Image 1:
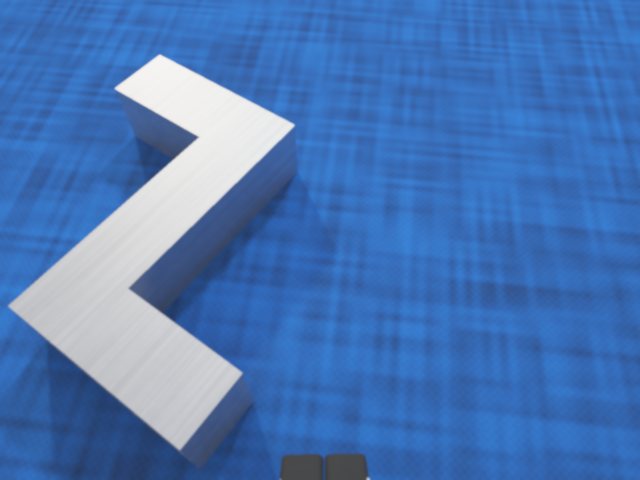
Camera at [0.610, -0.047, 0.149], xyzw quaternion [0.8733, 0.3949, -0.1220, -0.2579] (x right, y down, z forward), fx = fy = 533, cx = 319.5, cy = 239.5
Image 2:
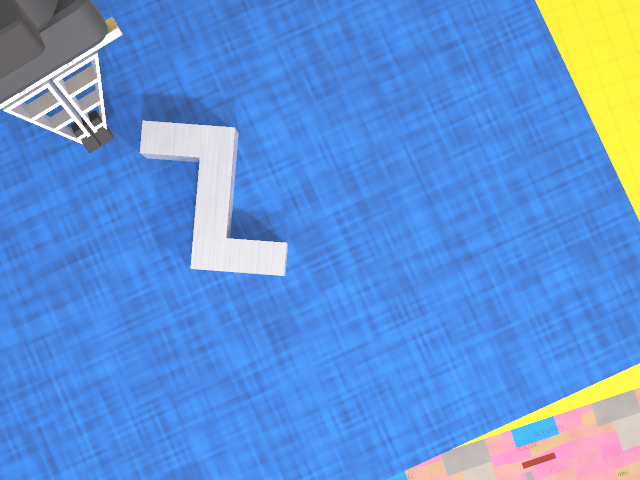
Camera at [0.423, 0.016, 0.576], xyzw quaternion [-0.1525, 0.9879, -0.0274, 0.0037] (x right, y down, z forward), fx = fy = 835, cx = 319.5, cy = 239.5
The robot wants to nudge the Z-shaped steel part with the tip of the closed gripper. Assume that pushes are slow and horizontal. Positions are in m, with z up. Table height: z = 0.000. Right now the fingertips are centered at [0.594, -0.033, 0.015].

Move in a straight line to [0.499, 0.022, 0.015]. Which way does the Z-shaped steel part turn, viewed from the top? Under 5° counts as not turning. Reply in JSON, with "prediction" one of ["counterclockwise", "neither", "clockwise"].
{"prediction": "counterclockwise"}
